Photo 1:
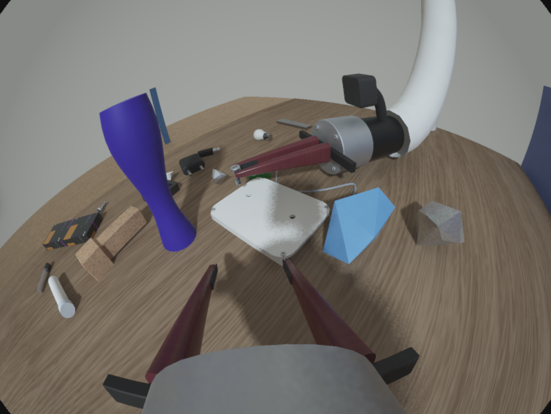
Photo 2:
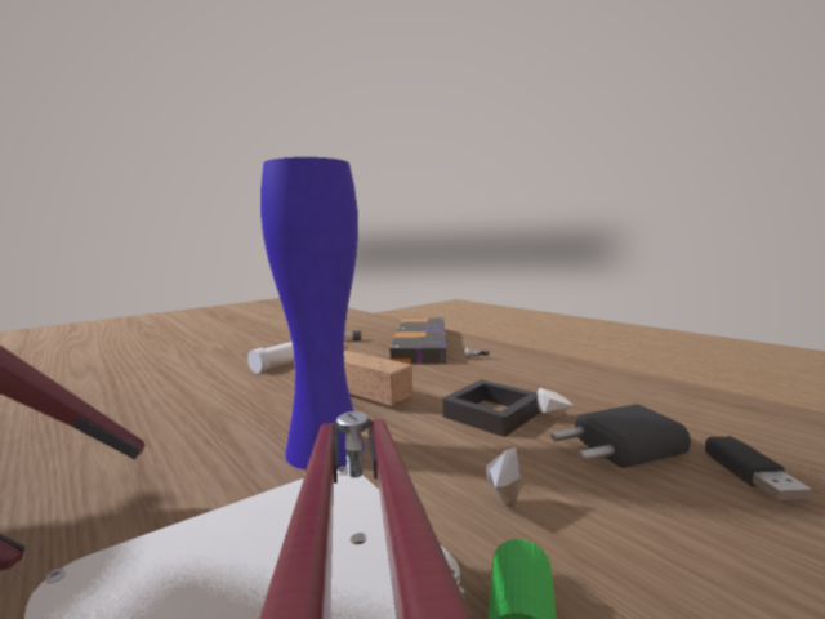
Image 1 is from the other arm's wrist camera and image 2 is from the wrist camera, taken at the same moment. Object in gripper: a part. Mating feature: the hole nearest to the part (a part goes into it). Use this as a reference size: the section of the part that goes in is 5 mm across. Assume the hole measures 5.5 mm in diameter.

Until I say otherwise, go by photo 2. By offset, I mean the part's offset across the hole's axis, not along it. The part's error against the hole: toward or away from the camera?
Away
